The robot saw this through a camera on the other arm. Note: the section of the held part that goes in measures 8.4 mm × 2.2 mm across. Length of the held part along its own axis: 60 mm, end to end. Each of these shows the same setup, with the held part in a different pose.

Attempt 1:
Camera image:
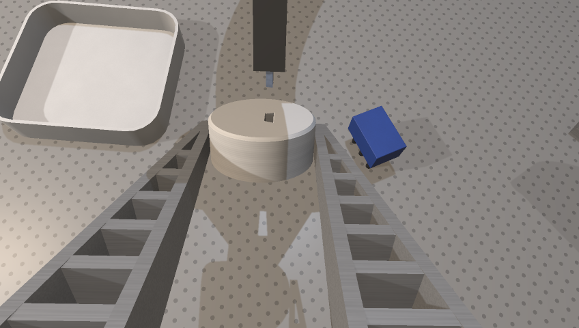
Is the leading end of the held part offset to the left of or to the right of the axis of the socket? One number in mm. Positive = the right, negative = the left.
0.0

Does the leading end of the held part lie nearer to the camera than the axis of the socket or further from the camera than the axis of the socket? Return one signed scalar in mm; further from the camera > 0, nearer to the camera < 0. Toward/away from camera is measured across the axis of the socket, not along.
0.0

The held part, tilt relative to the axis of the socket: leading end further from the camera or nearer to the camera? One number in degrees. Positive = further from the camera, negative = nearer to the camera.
0

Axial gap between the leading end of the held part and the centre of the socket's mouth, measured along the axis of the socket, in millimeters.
11.8 mm

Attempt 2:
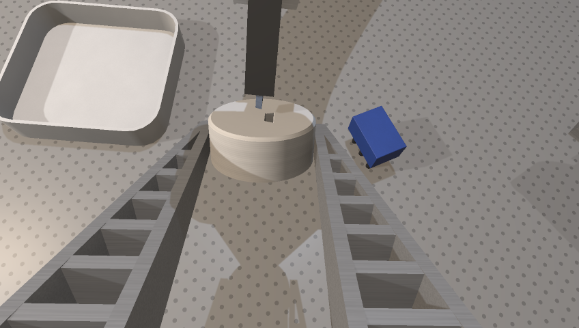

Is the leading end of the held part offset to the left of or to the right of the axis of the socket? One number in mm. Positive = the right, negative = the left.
-3.6

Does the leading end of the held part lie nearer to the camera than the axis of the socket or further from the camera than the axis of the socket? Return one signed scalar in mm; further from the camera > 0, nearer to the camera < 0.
5.0

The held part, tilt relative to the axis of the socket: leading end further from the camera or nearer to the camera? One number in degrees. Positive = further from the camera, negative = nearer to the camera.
4

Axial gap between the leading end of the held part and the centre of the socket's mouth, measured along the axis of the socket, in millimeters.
2.8 mm

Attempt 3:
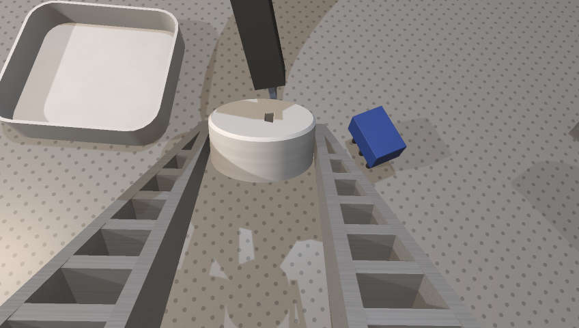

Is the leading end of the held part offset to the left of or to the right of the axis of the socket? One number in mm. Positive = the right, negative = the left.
1.5

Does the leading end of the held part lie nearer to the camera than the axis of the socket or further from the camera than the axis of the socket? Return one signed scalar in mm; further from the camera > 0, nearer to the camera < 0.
-0.1

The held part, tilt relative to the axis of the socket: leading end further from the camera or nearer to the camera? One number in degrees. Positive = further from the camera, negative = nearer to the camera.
14

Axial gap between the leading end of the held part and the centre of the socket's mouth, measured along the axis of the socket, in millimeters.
8.7 mm

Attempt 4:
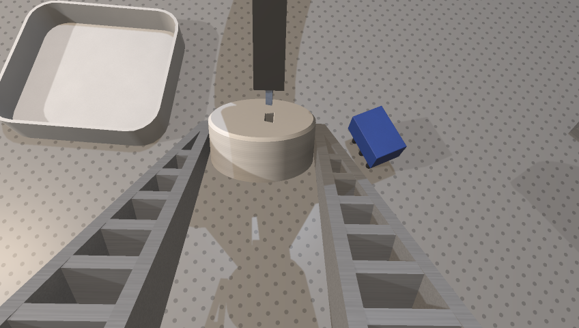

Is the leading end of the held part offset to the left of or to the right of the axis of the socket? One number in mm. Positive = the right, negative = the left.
-0.1

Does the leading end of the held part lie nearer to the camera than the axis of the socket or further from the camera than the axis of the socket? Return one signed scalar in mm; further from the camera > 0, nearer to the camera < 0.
-0.2

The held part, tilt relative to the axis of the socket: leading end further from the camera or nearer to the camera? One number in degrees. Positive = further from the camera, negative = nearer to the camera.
0

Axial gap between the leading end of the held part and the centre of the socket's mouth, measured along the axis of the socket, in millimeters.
5.8 mm

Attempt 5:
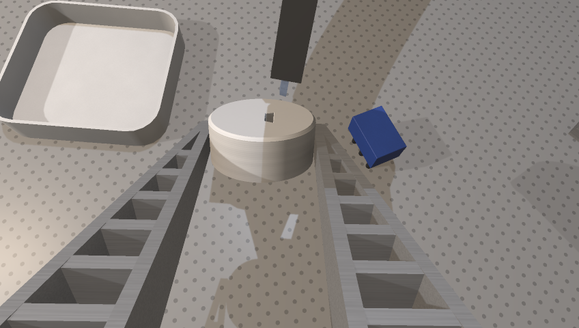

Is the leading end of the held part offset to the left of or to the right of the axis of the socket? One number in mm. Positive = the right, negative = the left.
4.4

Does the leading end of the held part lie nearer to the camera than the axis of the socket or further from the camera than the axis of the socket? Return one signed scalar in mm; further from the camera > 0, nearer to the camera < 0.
-0.2

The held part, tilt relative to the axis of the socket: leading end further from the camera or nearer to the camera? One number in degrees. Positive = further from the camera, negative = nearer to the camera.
0

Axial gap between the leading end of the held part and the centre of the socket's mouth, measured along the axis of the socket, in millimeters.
9.1 mm
